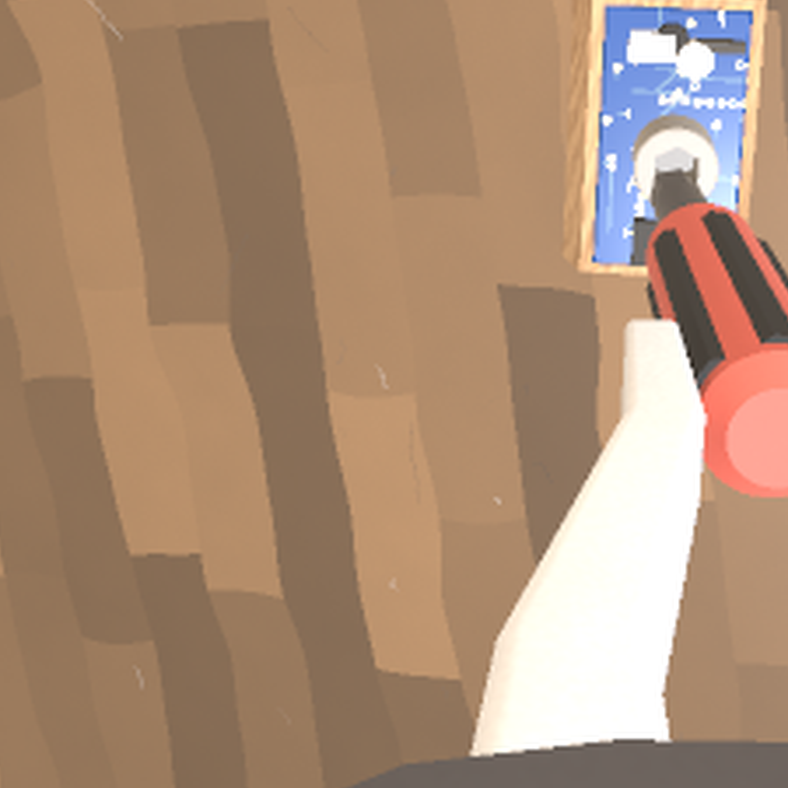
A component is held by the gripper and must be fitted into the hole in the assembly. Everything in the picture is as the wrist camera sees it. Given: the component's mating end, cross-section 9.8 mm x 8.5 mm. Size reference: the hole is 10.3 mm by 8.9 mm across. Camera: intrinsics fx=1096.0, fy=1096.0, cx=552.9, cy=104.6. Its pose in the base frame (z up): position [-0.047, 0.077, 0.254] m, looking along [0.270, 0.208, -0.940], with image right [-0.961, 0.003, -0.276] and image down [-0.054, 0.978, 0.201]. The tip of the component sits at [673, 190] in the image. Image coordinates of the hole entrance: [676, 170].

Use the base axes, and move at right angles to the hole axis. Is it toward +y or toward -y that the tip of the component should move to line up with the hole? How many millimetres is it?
-y, 1.0 mm

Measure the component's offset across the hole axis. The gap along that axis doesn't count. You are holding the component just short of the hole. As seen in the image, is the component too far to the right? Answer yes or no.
No

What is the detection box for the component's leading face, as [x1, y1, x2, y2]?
[653, 171, 693, 210]

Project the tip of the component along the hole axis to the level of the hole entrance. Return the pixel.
[670, 174]

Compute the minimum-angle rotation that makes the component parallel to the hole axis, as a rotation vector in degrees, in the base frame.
[0, 5, 0]

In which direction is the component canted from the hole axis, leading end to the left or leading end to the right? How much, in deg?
Left, 4°

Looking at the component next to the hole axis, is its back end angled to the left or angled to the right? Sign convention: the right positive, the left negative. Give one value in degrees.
+4

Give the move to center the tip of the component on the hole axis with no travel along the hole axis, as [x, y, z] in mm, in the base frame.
[-1.1, -1.0, -0.2]

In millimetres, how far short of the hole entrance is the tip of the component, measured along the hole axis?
Unclear at this size: about 1 to 25 mm. A closer look would help.

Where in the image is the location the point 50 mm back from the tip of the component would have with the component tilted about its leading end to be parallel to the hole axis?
[689, 288]

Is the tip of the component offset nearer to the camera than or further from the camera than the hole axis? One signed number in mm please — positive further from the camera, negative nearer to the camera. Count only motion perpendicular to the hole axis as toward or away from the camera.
+0.8

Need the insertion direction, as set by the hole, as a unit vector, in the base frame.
[0.22, -0.01, -0.98]
